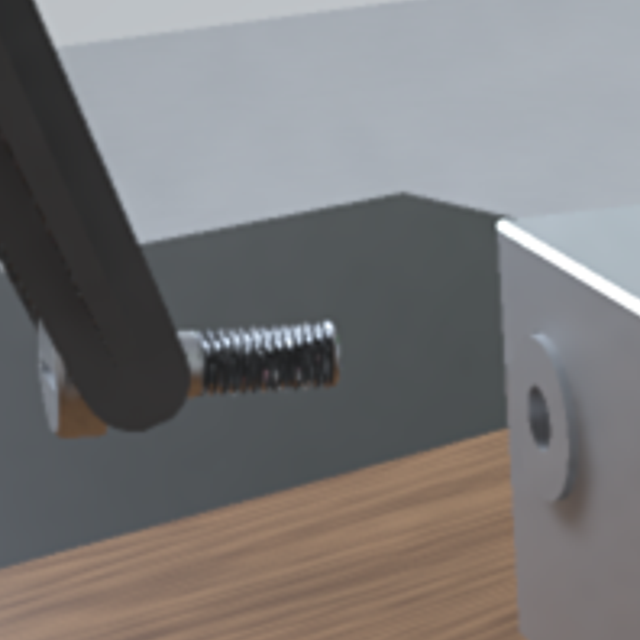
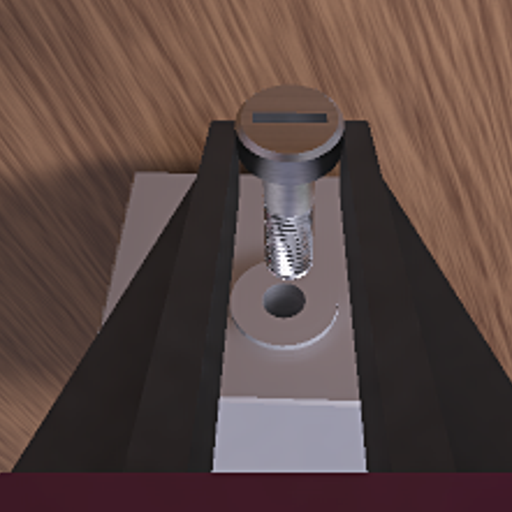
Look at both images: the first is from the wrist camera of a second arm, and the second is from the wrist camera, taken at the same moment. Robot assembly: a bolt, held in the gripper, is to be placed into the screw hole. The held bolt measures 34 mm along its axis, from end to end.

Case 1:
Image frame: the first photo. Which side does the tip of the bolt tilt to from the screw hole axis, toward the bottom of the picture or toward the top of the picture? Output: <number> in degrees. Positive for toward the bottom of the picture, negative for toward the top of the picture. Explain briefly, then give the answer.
Tip at (332, 354)
30 mm back along its center line: (81, 371)
If it were straight, that would be at (83, 387)
The difference has a component of 15.8 px toward the top of the picture
At about 8.75 px/mm, that's 15.8 / 8.75 = 1.8 mm
Its tail end leans asin(1.8 / 30) = 3° that way, so its tip points toward the bottom of the picture
Final answer: +3
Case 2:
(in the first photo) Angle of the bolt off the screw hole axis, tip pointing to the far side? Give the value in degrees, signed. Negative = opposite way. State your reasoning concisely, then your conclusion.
If it were straight, the bolt would be seen about 76° from end-on
It's seen about 76° from end-on
Its tail end leans 76 - 76 = 0°
Final answer: 0
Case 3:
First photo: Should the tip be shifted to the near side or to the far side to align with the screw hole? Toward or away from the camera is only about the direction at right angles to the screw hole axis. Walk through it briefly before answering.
The first photo: tip at (332, 354), screw hole at (539, 418)
The second photo: tip at (288, 261), screw hole at (284, 300)
Let g be the gap along the axis, d the offset away from the first photo's camera, and s the offset downward in the first photo
s ≈ -11.1 mm
In the first photo it looks 23.7 mm out along the axis: 0.95 g + 0.31 d + 0.01 s = 23.7
In the second photo it looks 0.8 mm across the axis (right is positive): 0.97 d - 0.25 s = 0.8
Solving: g = 25.7 mm, d = -2.0 mm
Final answer: far side
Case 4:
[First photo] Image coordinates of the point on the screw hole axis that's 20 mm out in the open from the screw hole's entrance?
(387, 440)
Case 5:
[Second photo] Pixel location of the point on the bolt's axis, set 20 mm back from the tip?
(289, 183)
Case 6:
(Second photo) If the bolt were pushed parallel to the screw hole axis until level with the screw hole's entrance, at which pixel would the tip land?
(288, 349)
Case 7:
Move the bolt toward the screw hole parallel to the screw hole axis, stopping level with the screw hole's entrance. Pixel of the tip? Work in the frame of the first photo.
(531, 328)
